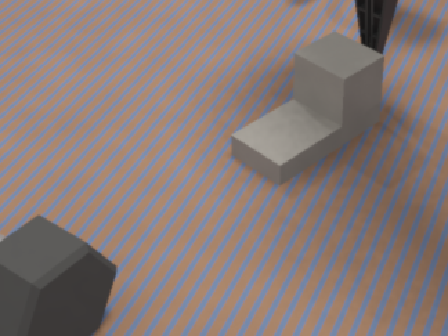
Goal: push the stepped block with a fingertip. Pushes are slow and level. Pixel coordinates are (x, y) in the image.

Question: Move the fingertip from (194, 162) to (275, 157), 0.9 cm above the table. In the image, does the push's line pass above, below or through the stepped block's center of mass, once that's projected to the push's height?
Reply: Below it

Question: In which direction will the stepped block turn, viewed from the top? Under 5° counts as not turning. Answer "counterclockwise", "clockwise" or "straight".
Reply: counterclockwise
